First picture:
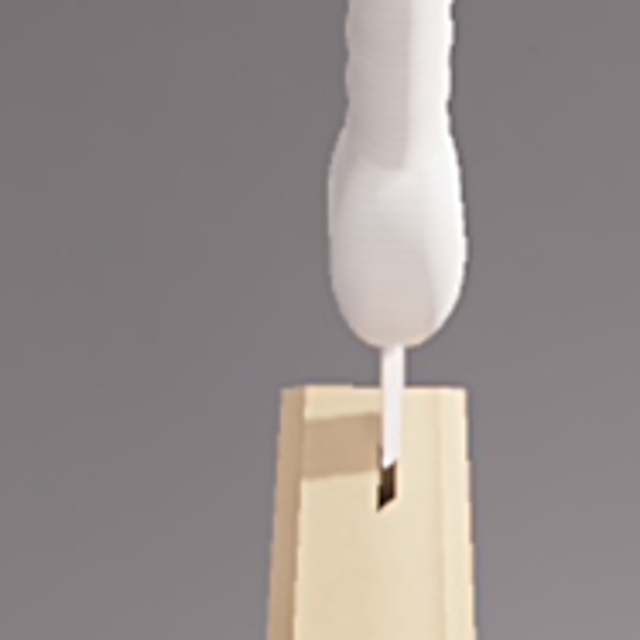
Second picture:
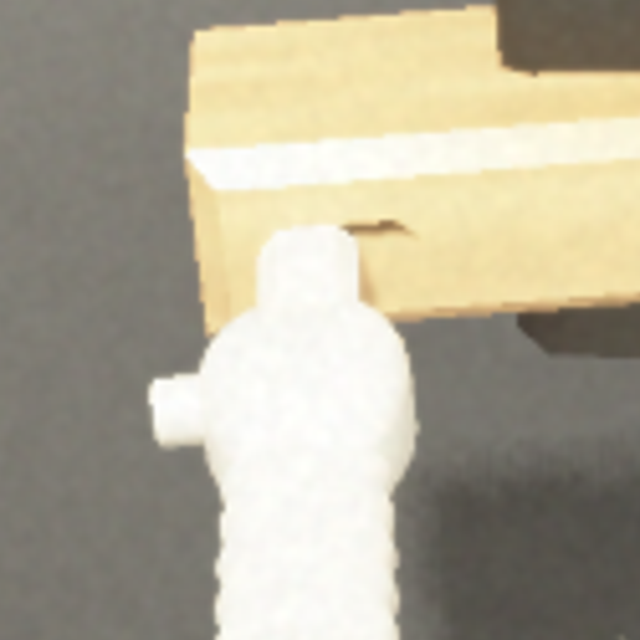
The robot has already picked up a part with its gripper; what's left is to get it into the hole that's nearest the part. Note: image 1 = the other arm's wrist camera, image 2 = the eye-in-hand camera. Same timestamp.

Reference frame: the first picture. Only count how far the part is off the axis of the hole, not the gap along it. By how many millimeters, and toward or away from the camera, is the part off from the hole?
3.1 mm away from the camera.
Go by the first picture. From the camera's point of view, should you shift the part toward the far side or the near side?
The near side
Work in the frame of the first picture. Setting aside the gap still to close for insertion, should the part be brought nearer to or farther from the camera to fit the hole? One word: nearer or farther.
nearer
